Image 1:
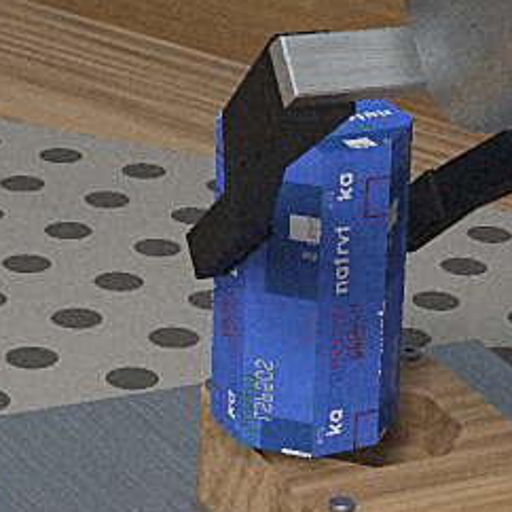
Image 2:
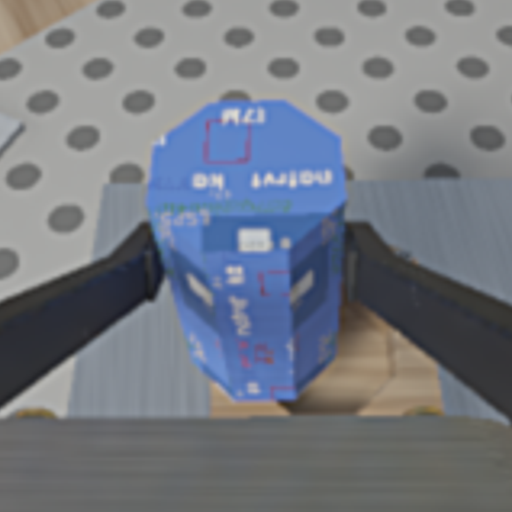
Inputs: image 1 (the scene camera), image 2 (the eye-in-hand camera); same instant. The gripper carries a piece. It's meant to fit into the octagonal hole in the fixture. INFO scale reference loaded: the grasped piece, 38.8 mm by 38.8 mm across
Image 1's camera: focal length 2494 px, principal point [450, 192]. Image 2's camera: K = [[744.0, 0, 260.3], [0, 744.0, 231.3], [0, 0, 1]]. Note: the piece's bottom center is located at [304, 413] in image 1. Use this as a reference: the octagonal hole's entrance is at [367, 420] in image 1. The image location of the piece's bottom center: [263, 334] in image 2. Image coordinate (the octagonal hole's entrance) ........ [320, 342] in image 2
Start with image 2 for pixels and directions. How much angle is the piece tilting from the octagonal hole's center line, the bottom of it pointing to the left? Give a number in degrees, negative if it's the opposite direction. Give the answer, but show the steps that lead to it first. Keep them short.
Bottom at [263, 334]
50 mm back along its center line: [252, 229]
If it were straight, that would be at [259, 229]
The difference has a component of 6.8 px to the left
At about 4.49 px/mm, that's 6.8 / 4.49 = 1.5 mm
Its upper end leans asin(1.5 / 50) = 2° that way, so its bottom points to the right
Answer: -2
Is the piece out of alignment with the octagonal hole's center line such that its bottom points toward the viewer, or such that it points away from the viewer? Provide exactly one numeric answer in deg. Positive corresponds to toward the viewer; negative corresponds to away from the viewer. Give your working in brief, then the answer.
Bottom at [263, 334]
50 mm back along its center line: [252, 229]
If it were straight, that would be at [259, 229]
The difference has a component of 0.5 px toward the viewer
At about 3.67 px/mm, that's 0.5 / 3.67 = 0.1 mm
Its upper end leans asin(0.1 / 50) = 0° that way
Answer: 0
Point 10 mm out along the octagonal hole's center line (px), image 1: [370, 380]
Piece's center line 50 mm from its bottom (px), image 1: [312, 206]
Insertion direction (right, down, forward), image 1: [-0.08, 0.93, 0.35]
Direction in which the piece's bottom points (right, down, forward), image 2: [0.05, 0.58, 0.82]
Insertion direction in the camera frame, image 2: [0.02, 0.58, 0.82]
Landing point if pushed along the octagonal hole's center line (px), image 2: [263, 341]
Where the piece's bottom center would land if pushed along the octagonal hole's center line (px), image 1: [303, 430]
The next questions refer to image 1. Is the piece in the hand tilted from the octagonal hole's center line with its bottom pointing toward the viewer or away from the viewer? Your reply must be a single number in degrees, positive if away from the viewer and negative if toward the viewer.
1
